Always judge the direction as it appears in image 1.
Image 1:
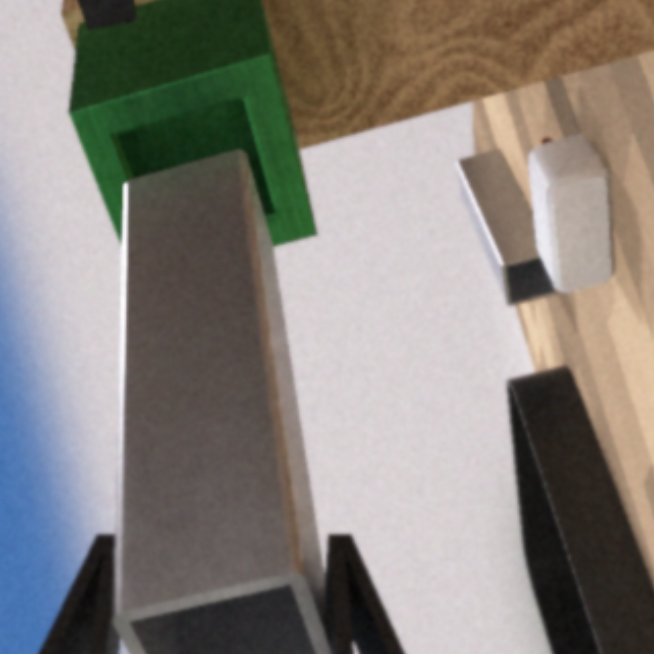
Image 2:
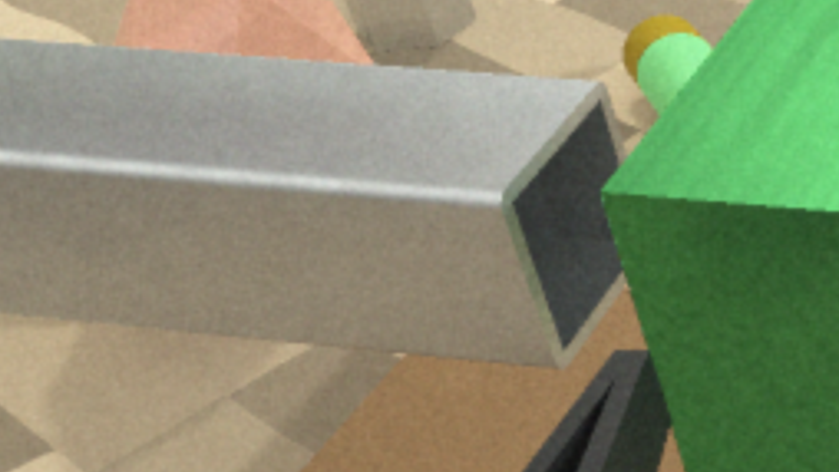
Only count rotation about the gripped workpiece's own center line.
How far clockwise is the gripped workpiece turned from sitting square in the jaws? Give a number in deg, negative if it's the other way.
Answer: -15
